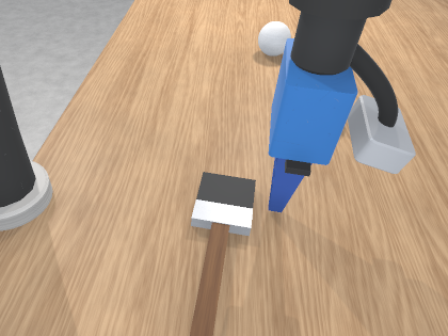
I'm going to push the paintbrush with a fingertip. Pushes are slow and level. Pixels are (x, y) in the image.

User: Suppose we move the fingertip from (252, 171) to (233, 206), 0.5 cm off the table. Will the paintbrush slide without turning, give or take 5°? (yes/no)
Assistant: yes
